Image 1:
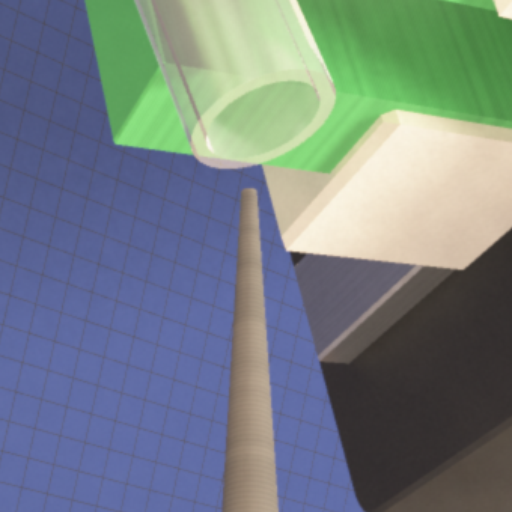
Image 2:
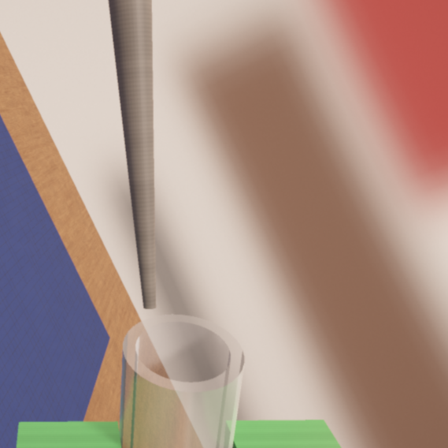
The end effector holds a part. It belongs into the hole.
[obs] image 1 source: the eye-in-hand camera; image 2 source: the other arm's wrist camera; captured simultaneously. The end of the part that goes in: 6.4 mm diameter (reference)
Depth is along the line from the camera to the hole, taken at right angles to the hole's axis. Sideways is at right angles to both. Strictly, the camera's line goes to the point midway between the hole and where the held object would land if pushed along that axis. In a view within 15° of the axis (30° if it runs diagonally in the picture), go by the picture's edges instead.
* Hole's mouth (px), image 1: [263, 121]
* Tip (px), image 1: [248, 192]
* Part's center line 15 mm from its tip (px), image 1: [249, 352]
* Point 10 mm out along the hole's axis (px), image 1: [305, 223]
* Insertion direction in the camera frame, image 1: [-0.26, -0.89, 0.37]
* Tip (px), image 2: [149, 307]
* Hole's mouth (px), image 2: [182, 350]
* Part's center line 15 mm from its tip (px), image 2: [140, 158]
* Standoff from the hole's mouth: 0.4 cm
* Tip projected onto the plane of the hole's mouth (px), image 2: [147, 343]
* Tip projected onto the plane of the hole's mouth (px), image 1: [231, 148]

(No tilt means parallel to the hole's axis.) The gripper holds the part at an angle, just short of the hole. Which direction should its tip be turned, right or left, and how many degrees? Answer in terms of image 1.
Left, 17 degrees

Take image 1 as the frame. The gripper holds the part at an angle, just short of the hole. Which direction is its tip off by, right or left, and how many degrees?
Right, 17 degrees

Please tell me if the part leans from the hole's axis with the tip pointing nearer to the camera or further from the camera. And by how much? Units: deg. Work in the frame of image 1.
Further, 10°

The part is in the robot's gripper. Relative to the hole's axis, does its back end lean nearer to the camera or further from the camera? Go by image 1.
Nearer

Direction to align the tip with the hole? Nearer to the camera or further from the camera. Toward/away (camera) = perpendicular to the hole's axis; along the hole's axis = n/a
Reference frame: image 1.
Nearer

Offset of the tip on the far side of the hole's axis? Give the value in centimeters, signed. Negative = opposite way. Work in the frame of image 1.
0.2
